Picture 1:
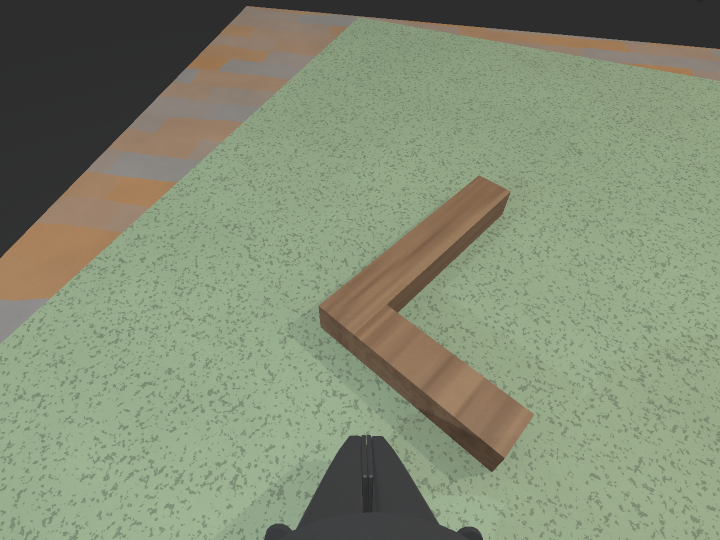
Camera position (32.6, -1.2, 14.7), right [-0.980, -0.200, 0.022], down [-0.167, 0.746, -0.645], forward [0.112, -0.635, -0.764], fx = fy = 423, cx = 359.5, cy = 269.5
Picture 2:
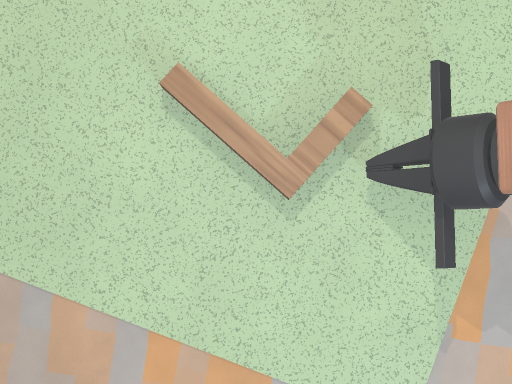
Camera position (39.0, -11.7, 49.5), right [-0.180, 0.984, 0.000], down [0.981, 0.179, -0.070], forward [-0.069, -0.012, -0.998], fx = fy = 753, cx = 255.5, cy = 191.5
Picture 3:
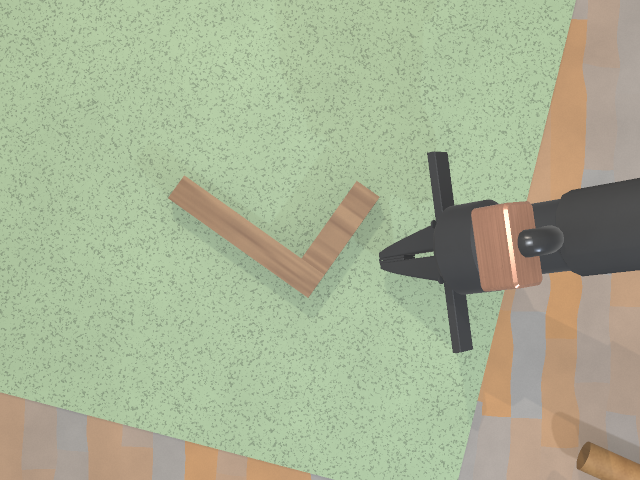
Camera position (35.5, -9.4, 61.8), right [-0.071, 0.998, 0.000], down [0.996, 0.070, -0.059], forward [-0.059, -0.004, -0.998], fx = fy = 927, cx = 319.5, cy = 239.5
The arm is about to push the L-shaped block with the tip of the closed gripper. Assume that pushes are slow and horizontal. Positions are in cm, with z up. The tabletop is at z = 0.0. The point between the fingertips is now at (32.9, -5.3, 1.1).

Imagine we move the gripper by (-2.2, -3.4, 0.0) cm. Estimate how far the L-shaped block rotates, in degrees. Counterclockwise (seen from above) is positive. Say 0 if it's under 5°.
10
